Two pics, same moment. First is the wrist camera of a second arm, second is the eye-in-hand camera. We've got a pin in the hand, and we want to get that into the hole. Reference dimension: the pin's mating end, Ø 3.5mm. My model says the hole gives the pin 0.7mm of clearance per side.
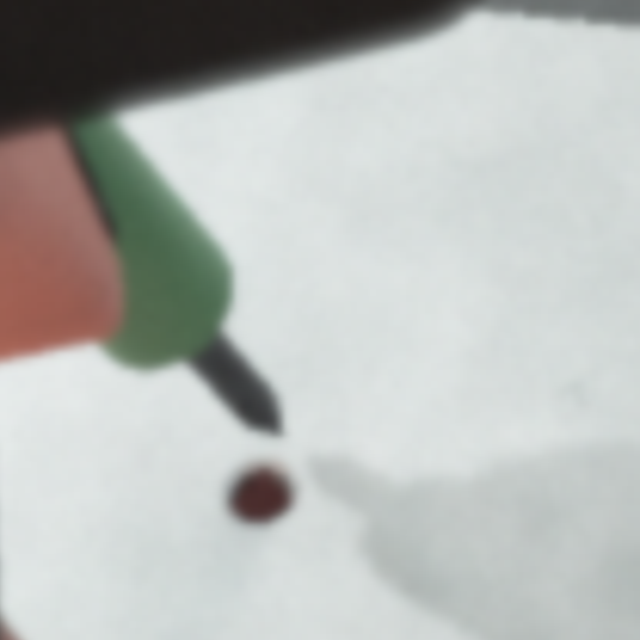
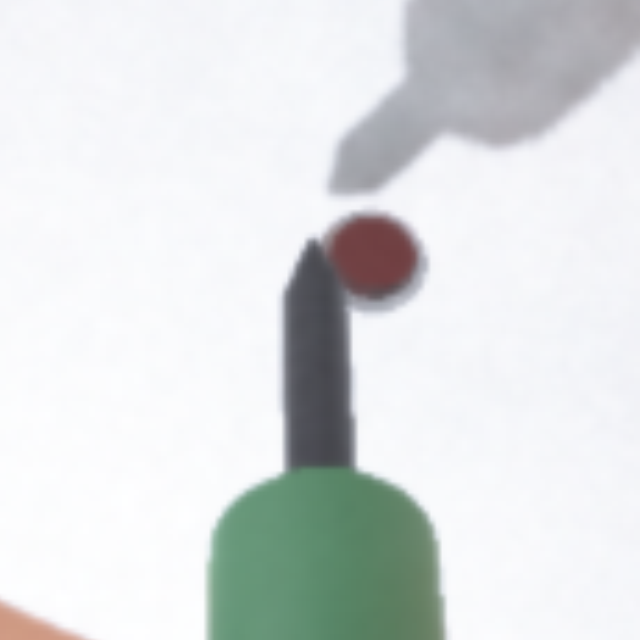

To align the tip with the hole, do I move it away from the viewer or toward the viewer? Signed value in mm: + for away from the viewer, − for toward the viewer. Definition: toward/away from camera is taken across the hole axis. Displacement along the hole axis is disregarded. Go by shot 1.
-2.8

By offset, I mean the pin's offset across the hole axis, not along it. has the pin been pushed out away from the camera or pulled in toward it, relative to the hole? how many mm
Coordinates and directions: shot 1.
pushed out away from the camera, 2.8 mm

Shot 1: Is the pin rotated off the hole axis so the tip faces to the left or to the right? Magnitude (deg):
Right, 15.9°

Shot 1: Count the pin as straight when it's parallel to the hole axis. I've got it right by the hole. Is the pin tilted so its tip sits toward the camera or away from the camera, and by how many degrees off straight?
Tip away from the camera, 8.0°

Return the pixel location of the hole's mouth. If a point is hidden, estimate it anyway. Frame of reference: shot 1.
[260, 491]

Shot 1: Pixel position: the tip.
[281, 434]

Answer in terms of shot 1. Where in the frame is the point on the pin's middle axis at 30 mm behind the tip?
[123, 255]

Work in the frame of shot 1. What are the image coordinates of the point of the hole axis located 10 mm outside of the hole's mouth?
[247, 413]

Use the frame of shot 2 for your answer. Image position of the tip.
[312, 239]

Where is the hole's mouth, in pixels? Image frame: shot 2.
[371, 262]

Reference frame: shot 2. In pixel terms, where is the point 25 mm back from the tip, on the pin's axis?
[324, 576]

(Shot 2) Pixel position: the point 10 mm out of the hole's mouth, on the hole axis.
[351, 335]

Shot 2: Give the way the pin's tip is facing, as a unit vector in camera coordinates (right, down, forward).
[0.00, -0.53, 0.85]

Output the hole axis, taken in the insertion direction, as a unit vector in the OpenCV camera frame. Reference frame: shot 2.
[0.15, -0.28, 0.95]

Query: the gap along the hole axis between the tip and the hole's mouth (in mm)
2.6 mm

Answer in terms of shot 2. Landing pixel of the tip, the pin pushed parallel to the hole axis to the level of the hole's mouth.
[318, 222]

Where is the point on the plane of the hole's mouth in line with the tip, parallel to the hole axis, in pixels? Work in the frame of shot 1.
[284, 454]
